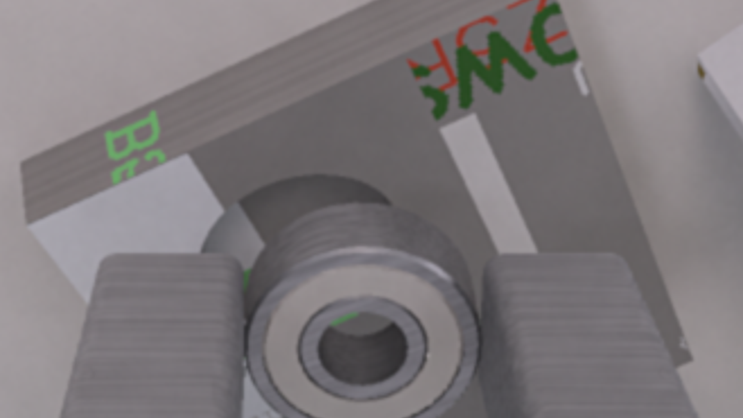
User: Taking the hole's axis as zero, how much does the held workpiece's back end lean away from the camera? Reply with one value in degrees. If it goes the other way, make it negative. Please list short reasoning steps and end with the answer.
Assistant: If it were straight, the held workpiece would be seen about 49° from end-on
It's seen about 36° from end-on
Its back end leans 49 - 36 = 13° toward the camera, so its leading end points away from the camera
Answer: -13
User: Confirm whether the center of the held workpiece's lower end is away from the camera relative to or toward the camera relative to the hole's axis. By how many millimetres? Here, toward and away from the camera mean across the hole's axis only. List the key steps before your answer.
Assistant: Leading end at (359, 299), hole at (301, 252)
Gap along the axis ≈ 11.6 mm
Pushed straight in, it lands at (325, 195)
Its miss has a component of 47.2 px toward the camera
Scale that way ≈ 8.55 px/mm
Offset = 47.2 / 8.55 = 5.5 mm
Answer: toward, 5.5 mm
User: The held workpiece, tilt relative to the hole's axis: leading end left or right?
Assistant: right
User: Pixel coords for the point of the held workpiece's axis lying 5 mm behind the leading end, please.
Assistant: (362, 340)
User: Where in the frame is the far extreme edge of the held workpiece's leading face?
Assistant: (381, 388)
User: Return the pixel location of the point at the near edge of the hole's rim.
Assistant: (278, 180)
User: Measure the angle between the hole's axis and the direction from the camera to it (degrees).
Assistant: 47°
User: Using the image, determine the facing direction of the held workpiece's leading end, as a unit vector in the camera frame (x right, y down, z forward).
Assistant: [0.00, -0.43, 0.90]
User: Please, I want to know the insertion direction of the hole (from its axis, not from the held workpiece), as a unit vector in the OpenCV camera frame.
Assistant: [-0.20, -0.59, 0.78]
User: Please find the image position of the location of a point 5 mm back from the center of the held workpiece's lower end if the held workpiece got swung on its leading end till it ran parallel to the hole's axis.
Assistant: (375, 349)
